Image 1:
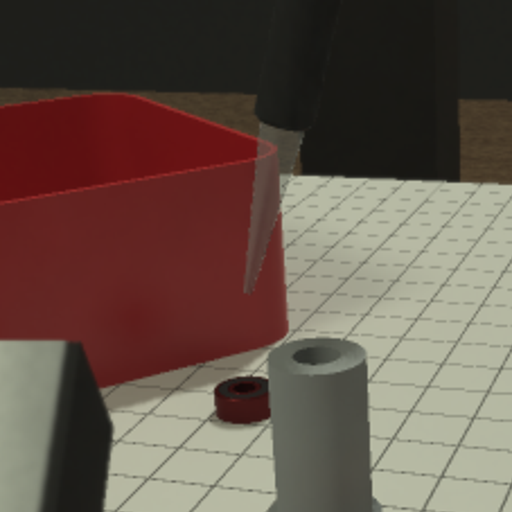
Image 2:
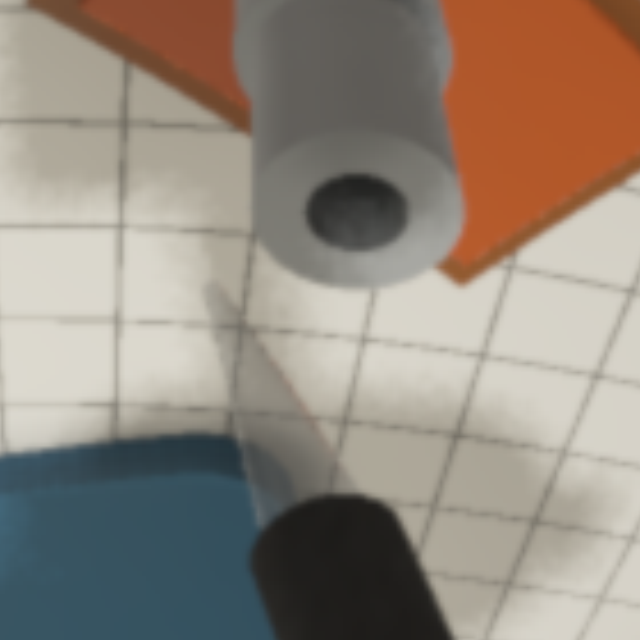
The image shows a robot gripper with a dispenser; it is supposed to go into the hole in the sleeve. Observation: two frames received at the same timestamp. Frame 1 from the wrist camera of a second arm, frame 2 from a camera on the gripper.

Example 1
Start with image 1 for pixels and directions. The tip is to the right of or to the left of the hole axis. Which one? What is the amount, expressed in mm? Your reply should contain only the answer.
left, 12.5 mm
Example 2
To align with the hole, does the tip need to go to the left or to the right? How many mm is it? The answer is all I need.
right, 12.5 mm
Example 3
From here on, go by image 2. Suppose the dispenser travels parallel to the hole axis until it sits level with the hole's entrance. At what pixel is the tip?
(214, 213)
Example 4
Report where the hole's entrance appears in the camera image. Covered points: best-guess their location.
(357, 213)
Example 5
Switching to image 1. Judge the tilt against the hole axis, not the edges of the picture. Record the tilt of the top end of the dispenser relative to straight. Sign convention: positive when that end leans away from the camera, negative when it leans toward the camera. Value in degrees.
-2°
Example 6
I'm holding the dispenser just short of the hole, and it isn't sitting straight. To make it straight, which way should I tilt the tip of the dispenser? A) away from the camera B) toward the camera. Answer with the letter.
B
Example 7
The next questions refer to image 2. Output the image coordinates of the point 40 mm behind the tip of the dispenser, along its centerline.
(348, 599)
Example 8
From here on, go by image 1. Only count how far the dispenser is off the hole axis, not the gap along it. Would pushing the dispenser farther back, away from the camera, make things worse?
Yes
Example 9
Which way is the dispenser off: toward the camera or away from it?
Away from the camera, 3.4 mm.
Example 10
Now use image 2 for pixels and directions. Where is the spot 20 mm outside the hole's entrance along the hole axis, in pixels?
(367, 337)
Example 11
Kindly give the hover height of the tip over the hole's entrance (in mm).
12.7 mm
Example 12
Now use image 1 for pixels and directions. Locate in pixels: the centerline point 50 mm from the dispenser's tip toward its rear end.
(301, 36)
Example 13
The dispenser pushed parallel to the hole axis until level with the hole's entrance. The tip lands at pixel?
(252, 353)
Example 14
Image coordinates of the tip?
(247, 292)
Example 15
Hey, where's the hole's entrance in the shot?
(316, 355)
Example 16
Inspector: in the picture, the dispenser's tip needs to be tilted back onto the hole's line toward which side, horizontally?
Right
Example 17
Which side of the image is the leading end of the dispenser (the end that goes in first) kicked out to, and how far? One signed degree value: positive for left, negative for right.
15°
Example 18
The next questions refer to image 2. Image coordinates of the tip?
(211, 287)
